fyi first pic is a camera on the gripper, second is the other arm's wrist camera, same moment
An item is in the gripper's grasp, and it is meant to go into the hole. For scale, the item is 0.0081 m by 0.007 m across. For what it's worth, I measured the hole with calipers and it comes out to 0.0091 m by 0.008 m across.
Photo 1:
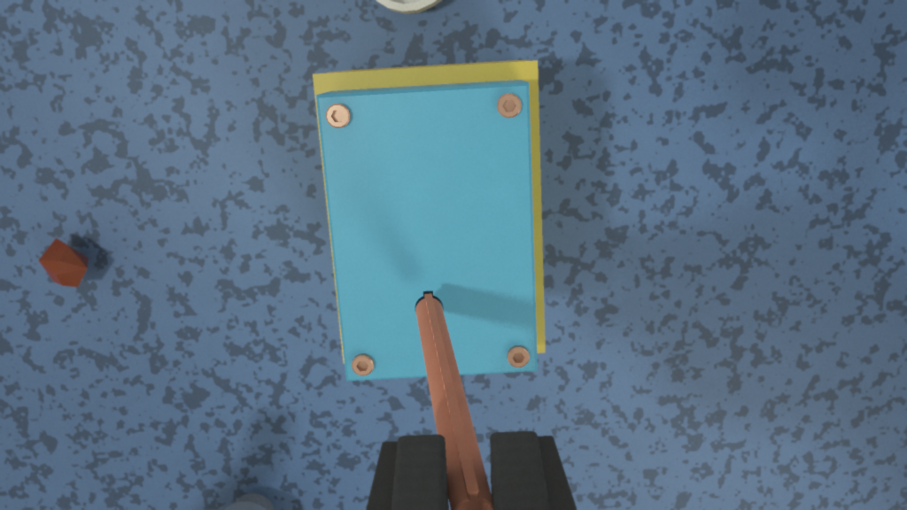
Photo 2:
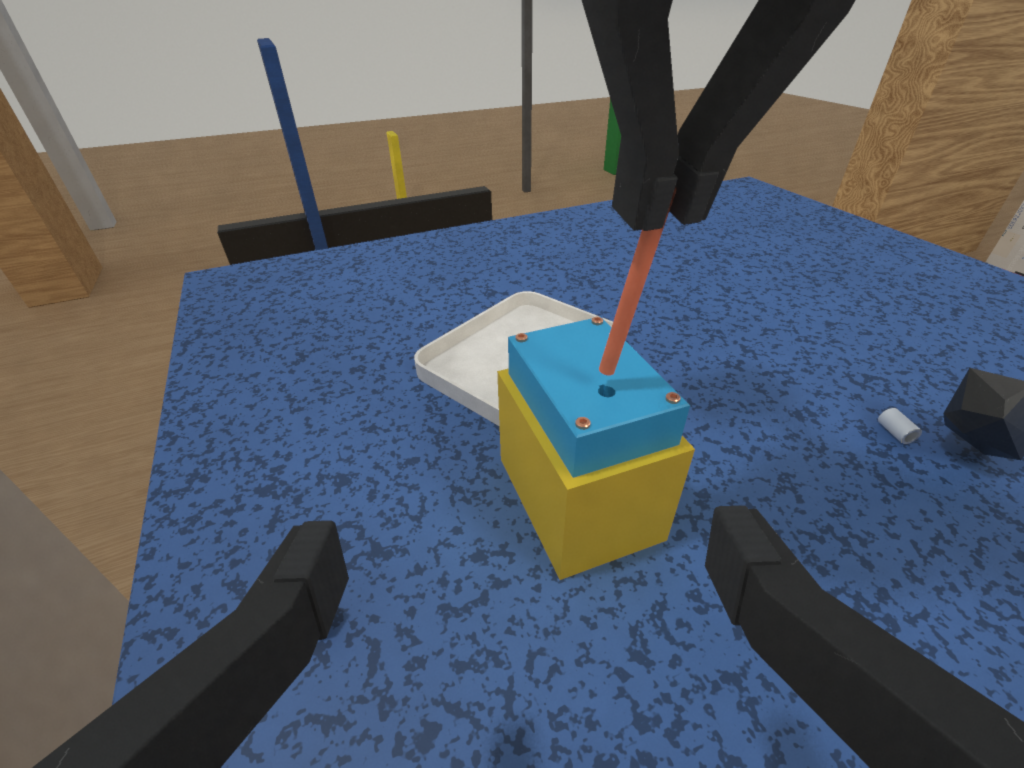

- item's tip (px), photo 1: (428, 309)
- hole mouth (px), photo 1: (429, 308)
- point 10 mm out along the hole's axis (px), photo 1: (427, 321)
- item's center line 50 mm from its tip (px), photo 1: (451, 411)
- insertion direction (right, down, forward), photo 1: [0.00, -0.26, 0.96]
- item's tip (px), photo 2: (606, 370)
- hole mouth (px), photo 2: (606, 391)
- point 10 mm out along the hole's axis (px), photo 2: (609, 373)
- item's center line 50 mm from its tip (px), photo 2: (639, 268)
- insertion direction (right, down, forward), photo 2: [0.01, 0.78, 0.63]
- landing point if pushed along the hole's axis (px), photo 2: (604, 387)
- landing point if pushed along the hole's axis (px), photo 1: (430, 298)

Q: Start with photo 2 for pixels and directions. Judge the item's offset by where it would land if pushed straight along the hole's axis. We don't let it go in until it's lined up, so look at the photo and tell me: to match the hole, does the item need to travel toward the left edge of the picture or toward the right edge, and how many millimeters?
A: Toward the right edge, 1 mm

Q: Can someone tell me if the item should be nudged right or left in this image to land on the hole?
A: It should be nudged right.

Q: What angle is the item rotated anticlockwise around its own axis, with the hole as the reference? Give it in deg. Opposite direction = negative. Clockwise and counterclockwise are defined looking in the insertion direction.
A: -1.1

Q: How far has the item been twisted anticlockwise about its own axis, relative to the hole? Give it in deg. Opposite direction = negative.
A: -1.1

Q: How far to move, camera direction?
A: 3 mm toward the camera.

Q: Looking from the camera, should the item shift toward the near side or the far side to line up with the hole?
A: Near side

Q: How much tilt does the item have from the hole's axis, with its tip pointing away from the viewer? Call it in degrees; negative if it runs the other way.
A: 0.4

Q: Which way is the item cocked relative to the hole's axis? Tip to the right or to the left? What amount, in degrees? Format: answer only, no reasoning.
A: left, 8.5°

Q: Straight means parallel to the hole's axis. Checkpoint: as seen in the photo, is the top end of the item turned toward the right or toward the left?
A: right
